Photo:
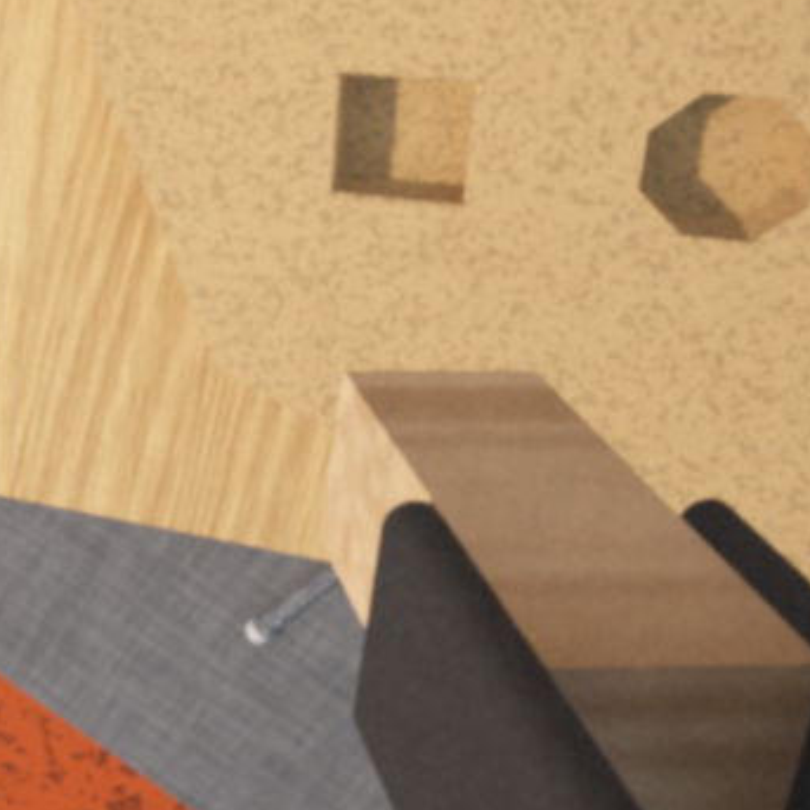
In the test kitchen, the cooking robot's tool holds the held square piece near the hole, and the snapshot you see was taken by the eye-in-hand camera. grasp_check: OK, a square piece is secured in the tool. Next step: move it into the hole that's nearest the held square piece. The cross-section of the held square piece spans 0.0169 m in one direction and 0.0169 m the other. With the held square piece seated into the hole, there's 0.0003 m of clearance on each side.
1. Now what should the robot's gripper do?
Swing the square piece's tail end 24 degrees left, pivoting on its tip. Turn it 3 degrees counterclockwise, as seen from its tail end. Shift the square piece 7.5 mm left and 6.9 mm towards the camera. Then guide it straight in.
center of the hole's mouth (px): (402, 140)
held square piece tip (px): (426, 457)
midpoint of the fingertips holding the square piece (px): (533, 610)
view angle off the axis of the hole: 17 degrees
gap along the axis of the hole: 70.0 mm
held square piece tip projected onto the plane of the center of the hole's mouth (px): (451, 195)
